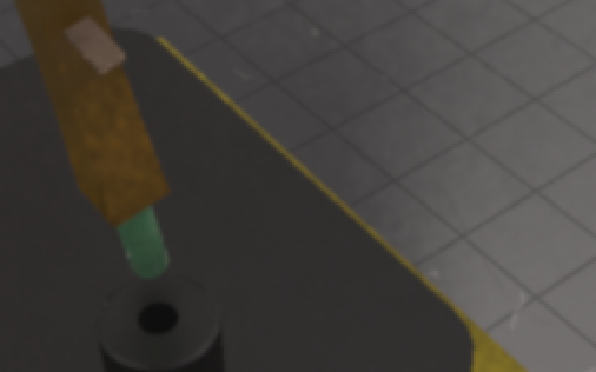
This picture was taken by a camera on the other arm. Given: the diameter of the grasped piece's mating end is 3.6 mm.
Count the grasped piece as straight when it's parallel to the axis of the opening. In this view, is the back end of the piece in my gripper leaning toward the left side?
Yes
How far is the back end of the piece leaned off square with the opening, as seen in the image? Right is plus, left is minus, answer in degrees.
-7°
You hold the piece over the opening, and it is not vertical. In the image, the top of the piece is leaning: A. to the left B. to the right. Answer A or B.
A
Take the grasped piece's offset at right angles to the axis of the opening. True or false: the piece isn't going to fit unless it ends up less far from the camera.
True
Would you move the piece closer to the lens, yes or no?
Yes
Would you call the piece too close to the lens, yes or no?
No
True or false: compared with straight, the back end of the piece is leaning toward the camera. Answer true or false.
true
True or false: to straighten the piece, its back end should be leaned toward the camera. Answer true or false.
false
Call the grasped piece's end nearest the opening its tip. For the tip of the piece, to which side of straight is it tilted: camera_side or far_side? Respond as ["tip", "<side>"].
["tip", "far_side"]
